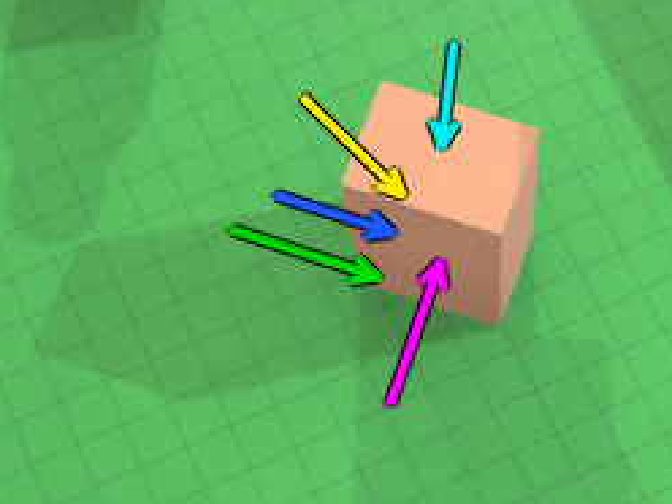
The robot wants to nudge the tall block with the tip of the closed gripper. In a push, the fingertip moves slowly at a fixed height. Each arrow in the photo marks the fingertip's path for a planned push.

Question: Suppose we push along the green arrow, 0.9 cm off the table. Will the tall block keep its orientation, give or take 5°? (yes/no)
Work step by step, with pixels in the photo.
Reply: The push goes from (233, 230) to (376, 276).
In the photo, it goes mostly right.
The center of mass is at (443, 210). Projected to the push's height, it's at (446, 248).
The push's line passes below the center of mass.
Pushing right, below the center of mass, turns it counterclockwise.
Answer: no
